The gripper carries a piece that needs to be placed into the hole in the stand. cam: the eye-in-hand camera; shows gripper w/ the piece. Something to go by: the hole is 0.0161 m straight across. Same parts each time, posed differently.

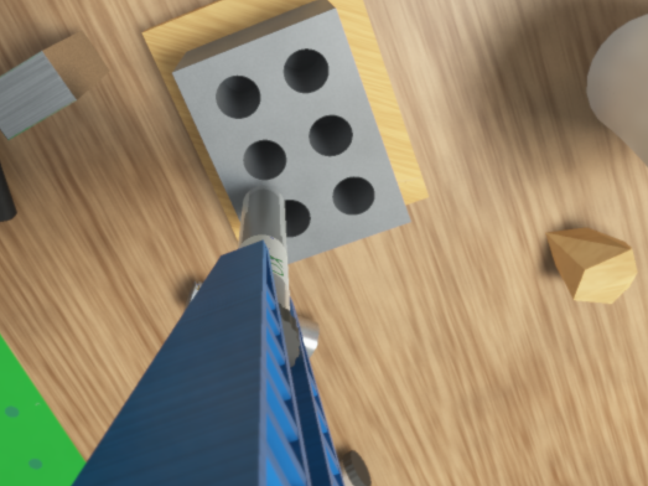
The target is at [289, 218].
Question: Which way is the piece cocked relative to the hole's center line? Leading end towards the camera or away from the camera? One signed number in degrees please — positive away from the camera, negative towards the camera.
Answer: +3

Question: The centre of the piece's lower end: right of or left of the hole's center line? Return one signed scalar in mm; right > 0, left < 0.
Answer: -10

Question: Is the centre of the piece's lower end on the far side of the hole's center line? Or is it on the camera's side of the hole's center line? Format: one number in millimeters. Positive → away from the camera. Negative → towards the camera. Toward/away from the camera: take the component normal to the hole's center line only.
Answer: -8

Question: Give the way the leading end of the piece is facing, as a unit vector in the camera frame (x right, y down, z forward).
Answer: [0.01, -0.27, 0.96]

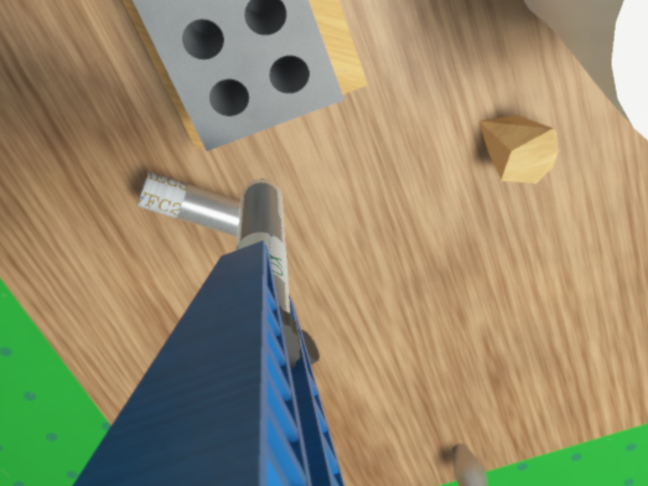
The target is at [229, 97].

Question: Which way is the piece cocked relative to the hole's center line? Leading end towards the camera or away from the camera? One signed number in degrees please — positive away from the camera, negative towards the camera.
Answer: +5

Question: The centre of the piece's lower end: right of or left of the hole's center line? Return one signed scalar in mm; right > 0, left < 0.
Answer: +12

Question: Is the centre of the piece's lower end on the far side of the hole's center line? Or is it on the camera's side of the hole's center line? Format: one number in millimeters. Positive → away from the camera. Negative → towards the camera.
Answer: +28

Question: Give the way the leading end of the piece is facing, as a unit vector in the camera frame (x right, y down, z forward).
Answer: [0.00, -0.32, 0.95]

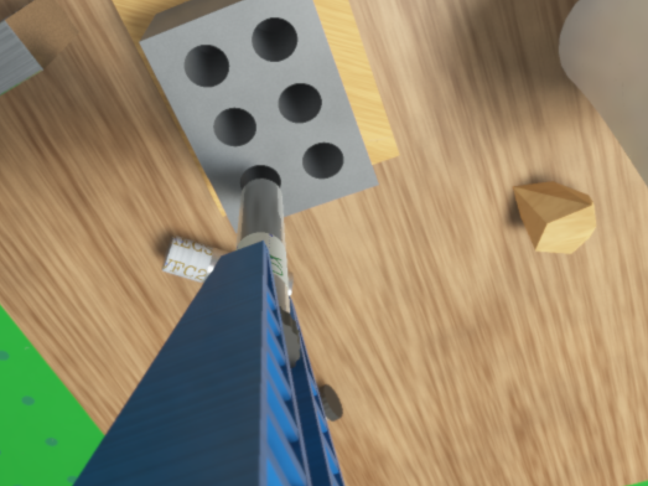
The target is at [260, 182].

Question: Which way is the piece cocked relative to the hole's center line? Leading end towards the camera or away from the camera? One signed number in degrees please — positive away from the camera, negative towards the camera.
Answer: +7

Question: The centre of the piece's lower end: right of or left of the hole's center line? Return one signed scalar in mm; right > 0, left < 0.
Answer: 0

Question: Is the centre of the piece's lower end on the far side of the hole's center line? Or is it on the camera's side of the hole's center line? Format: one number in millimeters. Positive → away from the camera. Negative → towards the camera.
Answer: 0

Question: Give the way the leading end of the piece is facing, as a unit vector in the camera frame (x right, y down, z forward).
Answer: [0.00, -0.32, 0.95]

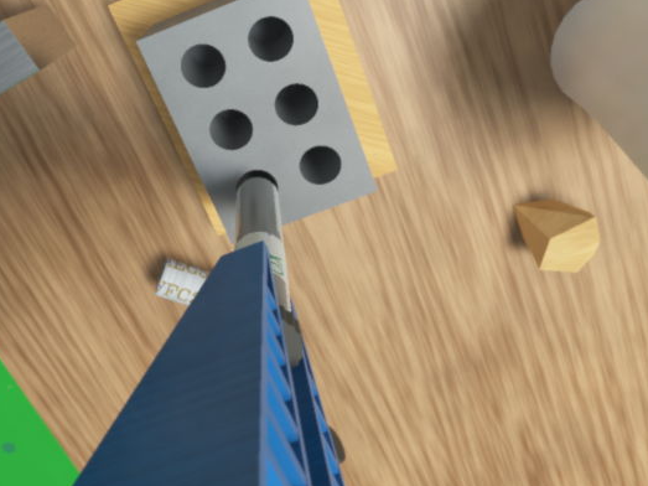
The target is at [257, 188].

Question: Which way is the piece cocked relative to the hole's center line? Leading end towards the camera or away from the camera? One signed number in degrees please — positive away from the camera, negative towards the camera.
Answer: 0

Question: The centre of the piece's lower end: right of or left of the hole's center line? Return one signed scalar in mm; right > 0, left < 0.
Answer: 0

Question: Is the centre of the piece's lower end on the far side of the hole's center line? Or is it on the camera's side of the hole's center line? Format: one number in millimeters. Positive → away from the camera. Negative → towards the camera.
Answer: 0

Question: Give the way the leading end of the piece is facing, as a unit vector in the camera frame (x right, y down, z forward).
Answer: [-0.03, -0.32, 0.95]
